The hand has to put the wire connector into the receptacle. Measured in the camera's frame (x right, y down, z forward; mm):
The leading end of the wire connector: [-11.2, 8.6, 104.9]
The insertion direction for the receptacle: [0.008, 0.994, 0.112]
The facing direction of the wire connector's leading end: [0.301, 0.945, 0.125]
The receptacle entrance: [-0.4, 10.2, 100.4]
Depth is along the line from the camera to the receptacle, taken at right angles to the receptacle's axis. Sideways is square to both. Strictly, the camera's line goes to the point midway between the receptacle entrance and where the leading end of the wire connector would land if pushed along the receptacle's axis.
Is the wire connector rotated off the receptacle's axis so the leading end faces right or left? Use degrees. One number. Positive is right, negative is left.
17.1
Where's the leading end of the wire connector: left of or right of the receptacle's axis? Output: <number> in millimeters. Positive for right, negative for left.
-10.5
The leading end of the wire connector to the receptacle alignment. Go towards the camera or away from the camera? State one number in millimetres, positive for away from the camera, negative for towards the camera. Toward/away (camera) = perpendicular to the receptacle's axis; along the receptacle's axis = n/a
-5.3
